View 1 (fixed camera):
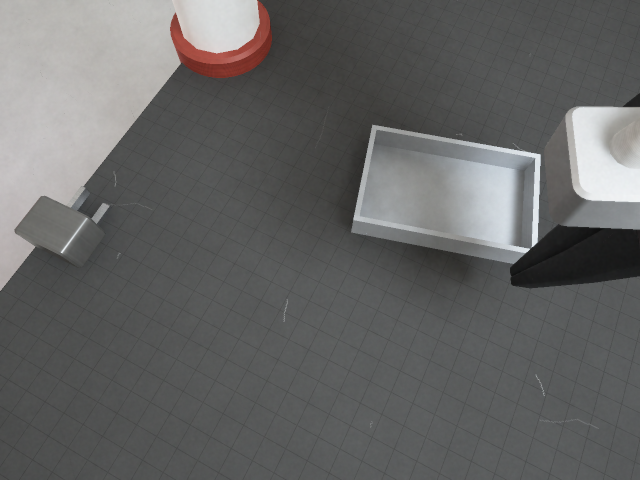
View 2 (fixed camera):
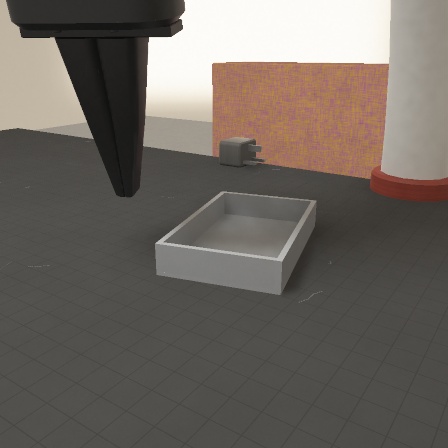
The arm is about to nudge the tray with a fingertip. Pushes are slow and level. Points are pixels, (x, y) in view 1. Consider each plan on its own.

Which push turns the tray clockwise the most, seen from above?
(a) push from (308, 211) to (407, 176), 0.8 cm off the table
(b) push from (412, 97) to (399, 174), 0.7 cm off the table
(a)

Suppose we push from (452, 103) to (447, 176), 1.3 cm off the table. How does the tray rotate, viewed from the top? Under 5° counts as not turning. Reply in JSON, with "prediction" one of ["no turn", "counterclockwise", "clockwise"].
{"prediction": "no turn"}

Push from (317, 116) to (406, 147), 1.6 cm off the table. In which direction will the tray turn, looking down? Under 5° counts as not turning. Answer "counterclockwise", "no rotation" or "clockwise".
clockwise

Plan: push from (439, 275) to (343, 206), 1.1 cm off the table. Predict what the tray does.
It slides, and turns clockwise by about 15° (seen from above).

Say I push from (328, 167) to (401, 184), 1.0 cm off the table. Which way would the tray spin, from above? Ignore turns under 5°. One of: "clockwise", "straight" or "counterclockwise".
straight

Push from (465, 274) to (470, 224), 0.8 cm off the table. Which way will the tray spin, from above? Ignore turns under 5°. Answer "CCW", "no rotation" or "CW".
CCW
